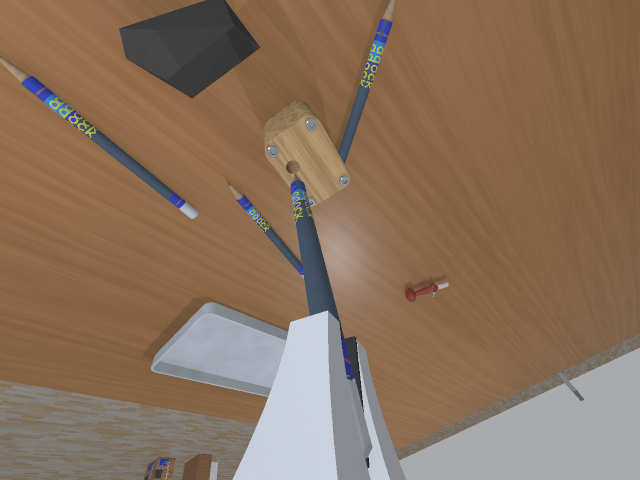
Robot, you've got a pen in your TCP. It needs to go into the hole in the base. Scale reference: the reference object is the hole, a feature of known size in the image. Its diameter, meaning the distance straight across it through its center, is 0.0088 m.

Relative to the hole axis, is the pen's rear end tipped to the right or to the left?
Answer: Left
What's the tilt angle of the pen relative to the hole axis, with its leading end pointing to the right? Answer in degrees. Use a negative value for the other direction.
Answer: 2
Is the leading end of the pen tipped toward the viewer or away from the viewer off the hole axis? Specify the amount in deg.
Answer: 1° away
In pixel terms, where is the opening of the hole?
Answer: (292, 167)
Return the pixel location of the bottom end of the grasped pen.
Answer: (295, 174)
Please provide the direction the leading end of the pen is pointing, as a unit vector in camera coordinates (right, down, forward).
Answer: [-0.15, -0.58, 0.80]
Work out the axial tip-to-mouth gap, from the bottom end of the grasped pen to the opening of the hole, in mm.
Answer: 12
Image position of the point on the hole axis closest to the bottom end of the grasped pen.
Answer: (295, 174)
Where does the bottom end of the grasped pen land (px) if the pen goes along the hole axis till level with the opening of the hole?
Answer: (293, 167)
